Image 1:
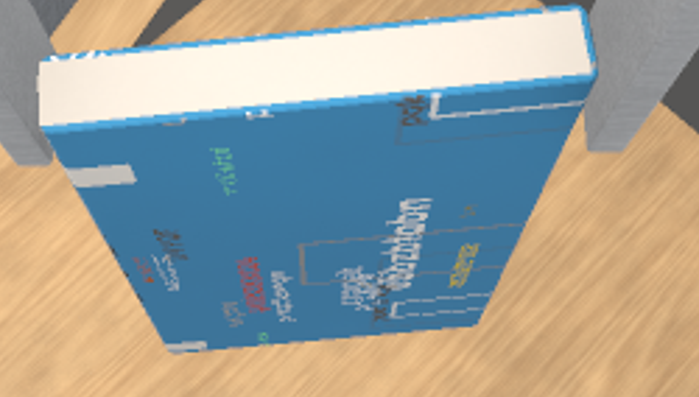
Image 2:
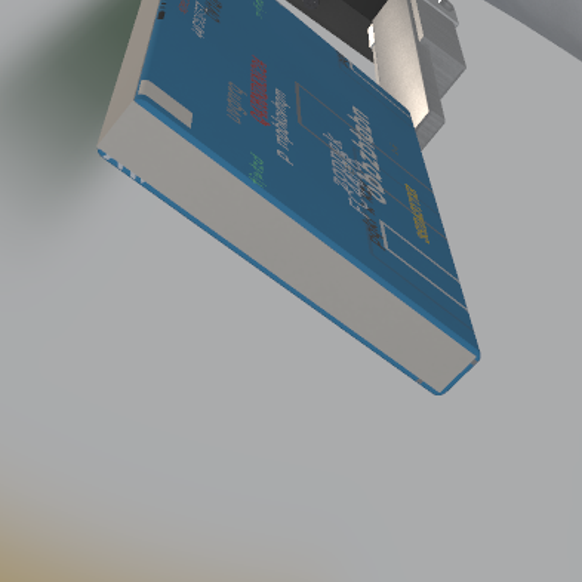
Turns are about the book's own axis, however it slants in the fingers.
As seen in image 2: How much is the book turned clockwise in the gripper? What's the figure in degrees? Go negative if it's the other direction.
4
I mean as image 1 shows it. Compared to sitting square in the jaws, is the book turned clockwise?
No
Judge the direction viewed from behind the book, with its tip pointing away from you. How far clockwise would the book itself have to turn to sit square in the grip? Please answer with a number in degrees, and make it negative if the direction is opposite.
4
